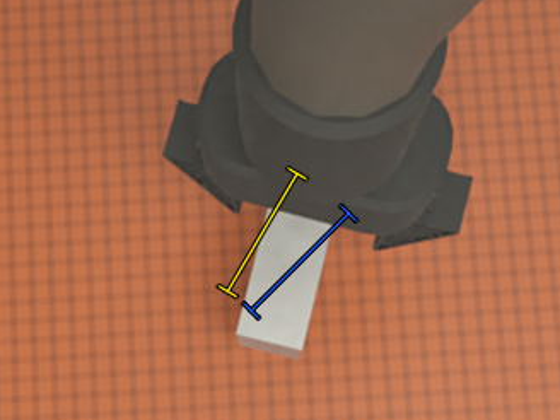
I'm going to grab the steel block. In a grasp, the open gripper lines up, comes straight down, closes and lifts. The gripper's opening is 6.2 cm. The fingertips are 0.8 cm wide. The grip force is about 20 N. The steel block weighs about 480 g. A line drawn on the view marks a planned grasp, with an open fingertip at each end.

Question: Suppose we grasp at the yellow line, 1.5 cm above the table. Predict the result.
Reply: It slips out as the fingers close.
